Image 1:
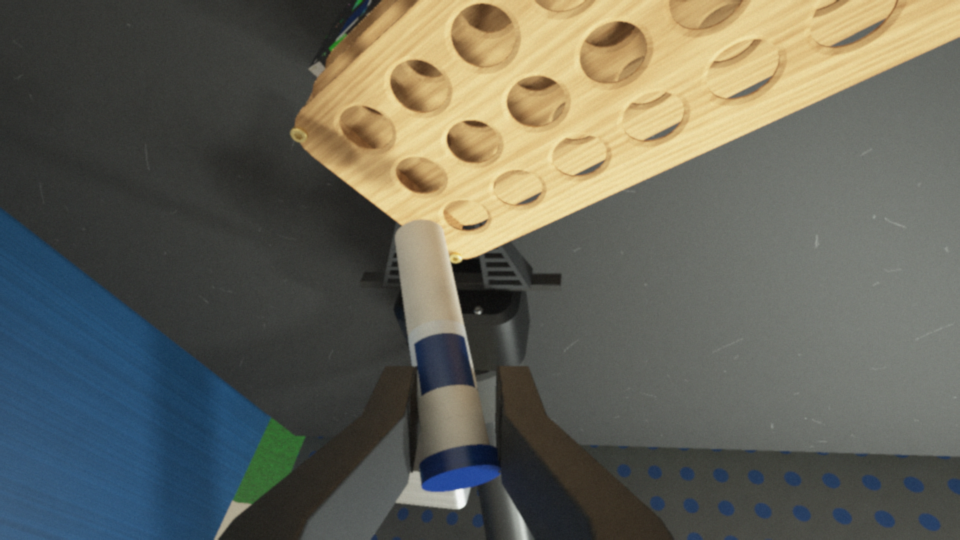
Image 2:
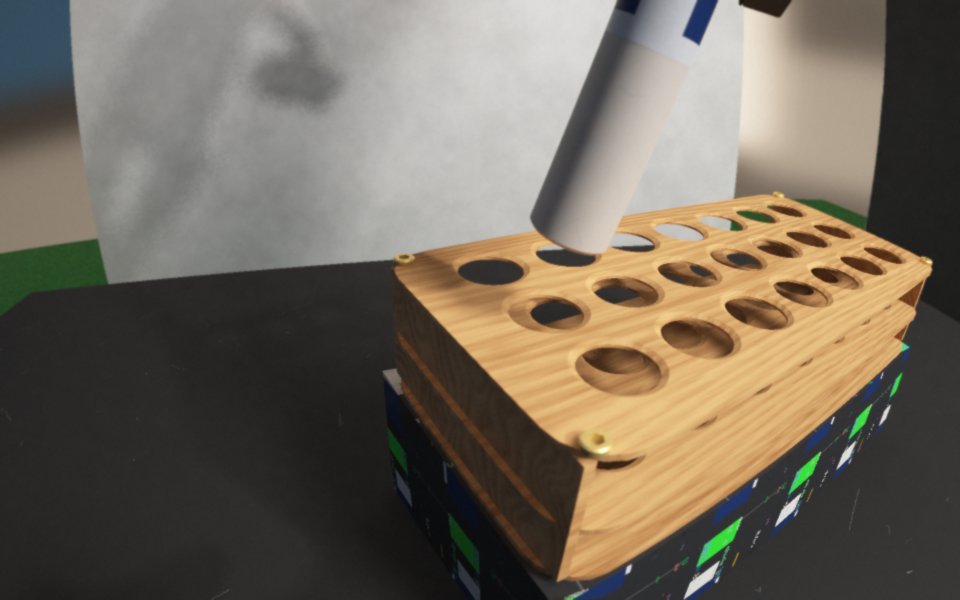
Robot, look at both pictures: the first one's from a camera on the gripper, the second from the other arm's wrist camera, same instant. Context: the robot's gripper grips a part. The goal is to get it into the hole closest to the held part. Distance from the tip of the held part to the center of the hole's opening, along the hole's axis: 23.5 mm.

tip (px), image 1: (419, 234)
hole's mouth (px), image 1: (419, 177)
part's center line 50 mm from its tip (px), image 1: (439, 349)
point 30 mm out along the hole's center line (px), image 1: (405, 233)
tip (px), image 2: (567, 235)
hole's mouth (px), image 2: (546, 309)
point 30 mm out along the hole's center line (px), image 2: (557, 196)
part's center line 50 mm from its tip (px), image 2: (657, 24)
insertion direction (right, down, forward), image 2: [-0.03, 0.88, 0.47]
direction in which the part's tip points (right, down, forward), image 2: [-0.32, 0.81, 0.50]
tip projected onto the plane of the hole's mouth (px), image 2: (557, 325)
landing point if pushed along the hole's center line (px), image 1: (428, 191)
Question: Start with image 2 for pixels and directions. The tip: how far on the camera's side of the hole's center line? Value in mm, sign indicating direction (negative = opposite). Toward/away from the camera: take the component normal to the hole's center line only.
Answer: 7.4
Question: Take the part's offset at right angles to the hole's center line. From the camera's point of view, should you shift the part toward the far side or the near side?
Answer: The far side
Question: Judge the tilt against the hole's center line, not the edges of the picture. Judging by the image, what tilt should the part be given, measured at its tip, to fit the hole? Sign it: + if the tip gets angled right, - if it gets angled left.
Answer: 17°
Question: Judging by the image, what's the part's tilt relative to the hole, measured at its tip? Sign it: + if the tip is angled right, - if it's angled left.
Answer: -17°
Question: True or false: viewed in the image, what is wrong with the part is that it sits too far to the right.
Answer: True
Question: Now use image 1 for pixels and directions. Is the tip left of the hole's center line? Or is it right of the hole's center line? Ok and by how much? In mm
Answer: right, 4.9 mm
